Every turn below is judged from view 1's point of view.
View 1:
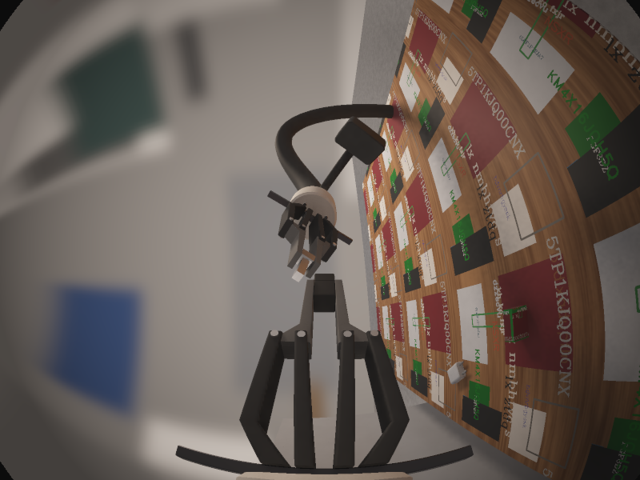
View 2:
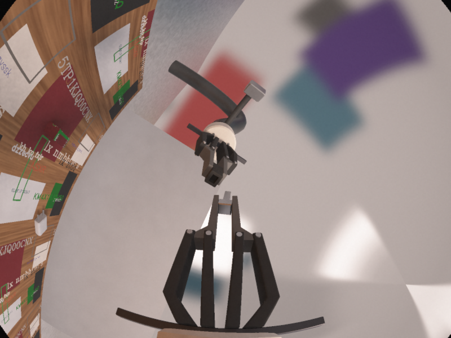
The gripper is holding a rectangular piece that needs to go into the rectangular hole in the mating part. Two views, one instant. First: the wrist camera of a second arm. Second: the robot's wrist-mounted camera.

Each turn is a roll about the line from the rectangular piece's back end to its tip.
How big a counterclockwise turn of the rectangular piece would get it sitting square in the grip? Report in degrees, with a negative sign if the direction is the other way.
0
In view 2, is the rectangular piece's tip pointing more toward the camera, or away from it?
away
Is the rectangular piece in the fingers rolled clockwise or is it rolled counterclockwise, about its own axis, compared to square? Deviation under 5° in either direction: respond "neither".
neither
